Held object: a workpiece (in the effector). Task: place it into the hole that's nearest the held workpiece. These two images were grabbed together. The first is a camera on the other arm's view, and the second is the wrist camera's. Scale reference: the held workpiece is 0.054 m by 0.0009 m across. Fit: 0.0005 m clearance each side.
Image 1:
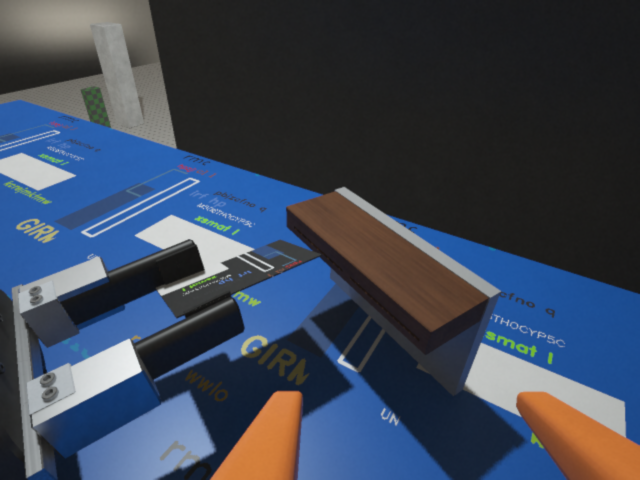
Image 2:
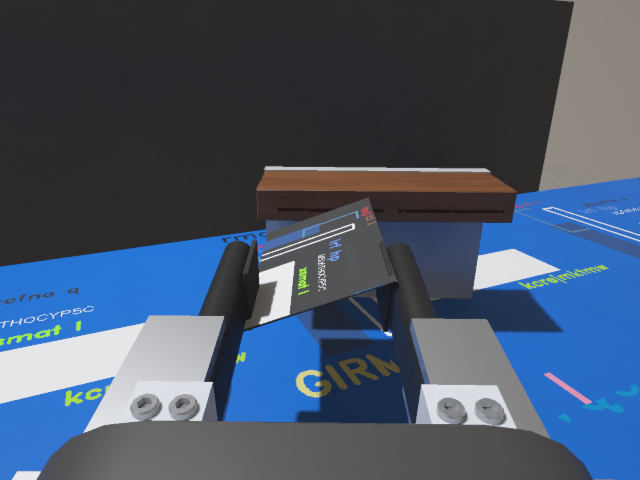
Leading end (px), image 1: [299, 246]
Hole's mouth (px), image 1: [316, 247]
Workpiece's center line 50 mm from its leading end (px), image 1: [226, 276]
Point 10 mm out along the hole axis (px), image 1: [303, 252]
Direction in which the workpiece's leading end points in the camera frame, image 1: [0.82, -0.34, 0.46]
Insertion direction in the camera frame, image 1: [0.83, -0.31, 0.47]
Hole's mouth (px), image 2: [330, 210]
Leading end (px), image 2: [317, 216]
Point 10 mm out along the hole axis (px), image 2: [331, 216]
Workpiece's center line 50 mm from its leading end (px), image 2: [317, 259]
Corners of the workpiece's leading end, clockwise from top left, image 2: [270, 232], [365, 198], [366, 199], [270, 233]
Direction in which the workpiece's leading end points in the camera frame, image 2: [0.00, -0.39, 0.92]
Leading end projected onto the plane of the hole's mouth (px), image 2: [317, 211]
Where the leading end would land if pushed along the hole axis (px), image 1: [310, 242]

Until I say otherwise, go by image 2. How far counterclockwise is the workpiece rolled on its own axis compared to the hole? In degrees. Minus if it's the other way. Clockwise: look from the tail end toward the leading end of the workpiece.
21

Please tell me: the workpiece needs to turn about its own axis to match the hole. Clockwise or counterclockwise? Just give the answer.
Clockwise

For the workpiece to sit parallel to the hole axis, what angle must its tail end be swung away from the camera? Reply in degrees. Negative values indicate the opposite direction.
-2

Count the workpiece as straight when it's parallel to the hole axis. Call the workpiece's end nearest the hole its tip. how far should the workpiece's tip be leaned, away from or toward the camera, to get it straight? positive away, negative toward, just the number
+2°

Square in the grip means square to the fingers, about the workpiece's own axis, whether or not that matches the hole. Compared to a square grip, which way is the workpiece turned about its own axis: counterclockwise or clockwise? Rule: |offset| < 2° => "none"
Counterclockwise

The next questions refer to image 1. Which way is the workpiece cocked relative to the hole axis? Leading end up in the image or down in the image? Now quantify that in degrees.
Up, 2°
